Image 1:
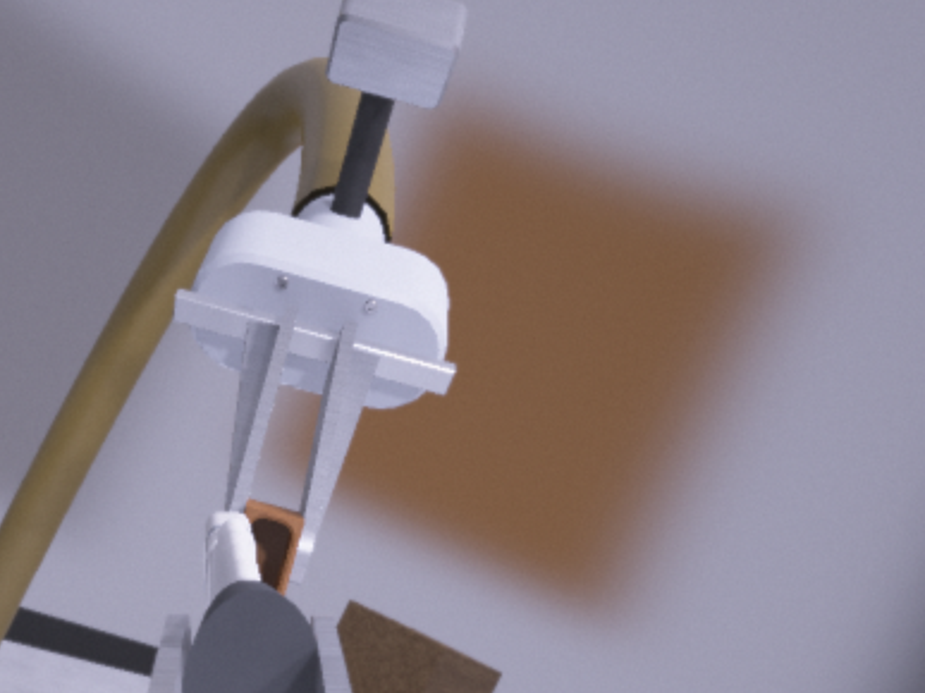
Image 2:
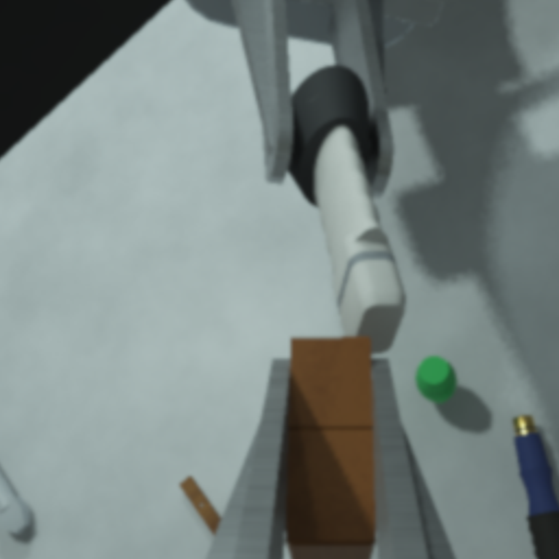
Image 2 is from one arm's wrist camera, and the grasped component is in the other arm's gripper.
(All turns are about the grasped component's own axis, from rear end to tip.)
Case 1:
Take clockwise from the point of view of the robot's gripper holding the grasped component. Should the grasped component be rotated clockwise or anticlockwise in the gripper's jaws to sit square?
Anticlockwise
